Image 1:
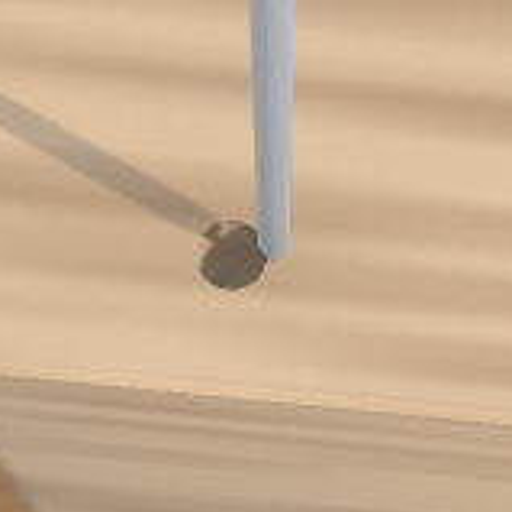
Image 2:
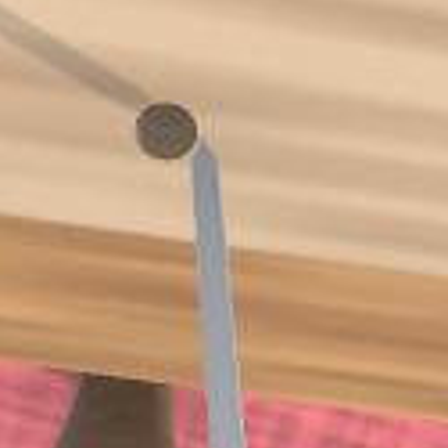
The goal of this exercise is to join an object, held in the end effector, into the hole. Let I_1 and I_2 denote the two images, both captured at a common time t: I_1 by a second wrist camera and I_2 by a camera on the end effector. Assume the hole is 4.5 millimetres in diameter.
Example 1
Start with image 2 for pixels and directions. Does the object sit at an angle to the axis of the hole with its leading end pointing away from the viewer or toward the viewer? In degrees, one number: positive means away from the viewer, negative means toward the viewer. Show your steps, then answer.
Leading end at [202, 140]
20 mm back along its center line: [217, 321]
If it were straight, that would be at [188, 283]
The difference has a component of 36.7 px away from the viewer
At about 14.17 px/mm, that's 36.7 / 14.17 = 2.6 mm
Its rear end leans asin(2.6 / 20) = 7° that way, so its leading end points toward the viewer
=> -7
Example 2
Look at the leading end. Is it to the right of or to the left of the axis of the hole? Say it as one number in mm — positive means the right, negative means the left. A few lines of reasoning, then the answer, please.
Leading end at [202, 140], hole at [166, 131]
Gap along the axis ≈ 0.2 mm
Pushed straight in, it lands at [202, 139]
Its miss has a component of 37.6 px to the right
Scale that way ≈ 13.95 px/mm
Offset = 37.6 / 13.95 = 2.7 mm
=> 2.7
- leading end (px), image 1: [273, 260]
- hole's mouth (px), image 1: [231, 254]
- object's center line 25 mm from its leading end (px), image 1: [271, 38]
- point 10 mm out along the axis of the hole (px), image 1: [209, 156]
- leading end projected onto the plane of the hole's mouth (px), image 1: [273, 262]
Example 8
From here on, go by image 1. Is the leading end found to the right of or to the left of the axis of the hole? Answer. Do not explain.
right
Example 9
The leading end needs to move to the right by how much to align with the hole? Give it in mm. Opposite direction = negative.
-2.5
